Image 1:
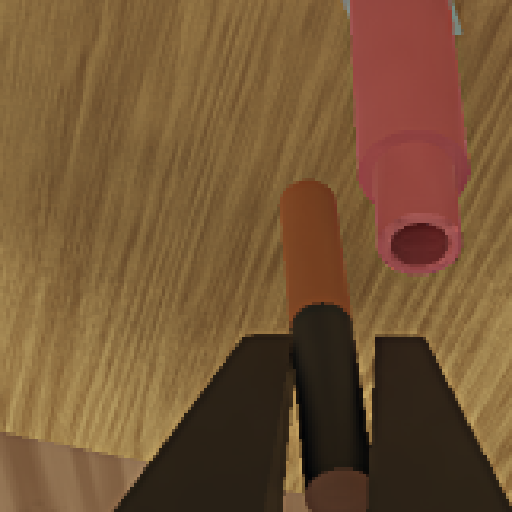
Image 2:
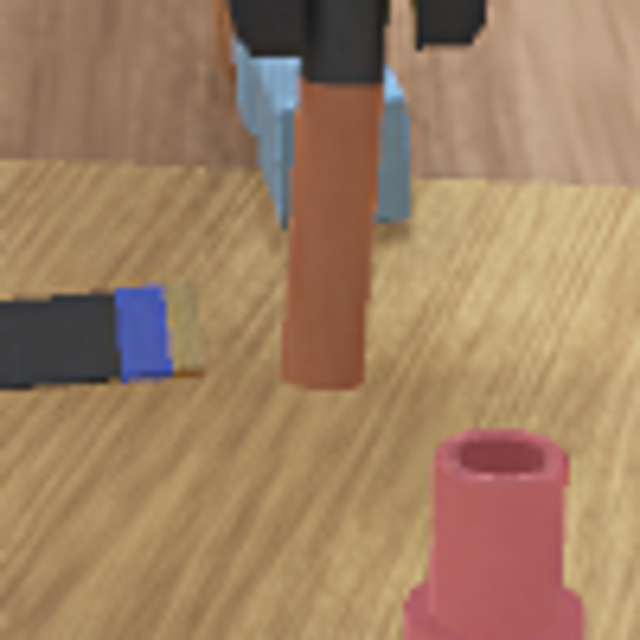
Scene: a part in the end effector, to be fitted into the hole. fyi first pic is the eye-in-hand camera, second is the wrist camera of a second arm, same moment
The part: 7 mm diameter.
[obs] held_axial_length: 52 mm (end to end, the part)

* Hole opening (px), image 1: (420, 246)
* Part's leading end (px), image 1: (307, 204)
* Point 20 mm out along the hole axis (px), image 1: (430, 363)
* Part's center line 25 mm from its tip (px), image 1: (321, 328)
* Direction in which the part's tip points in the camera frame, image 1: [-0.12, -0.64, 0.76]
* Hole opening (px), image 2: (501, 453)
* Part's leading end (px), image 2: (321, 380)
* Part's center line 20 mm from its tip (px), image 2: (337, 140)
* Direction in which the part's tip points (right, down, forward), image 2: [-0.07, 0.96, 0.27]
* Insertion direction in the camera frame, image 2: [-0.03, 0.91, 0.42]
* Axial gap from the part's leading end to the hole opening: 2.2 mm
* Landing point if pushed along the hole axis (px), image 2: (321, 404)
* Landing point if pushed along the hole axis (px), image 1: (307, 192)
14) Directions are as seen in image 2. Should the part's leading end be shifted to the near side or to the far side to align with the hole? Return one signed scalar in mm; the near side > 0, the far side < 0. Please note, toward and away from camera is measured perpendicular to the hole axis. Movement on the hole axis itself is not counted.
8.4
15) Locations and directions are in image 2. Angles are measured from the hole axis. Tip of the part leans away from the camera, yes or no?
No
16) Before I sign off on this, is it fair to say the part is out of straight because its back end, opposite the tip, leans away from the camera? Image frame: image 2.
Yes
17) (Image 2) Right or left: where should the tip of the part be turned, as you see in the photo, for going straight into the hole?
right
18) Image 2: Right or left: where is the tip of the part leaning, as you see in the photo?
left
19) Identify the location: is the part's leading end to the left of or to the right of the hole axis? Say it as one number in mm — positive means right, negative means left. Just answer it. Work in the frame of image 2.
-14.8
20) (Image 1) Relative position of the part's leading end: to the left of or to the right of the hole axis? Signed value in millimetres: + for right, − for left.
-13.7
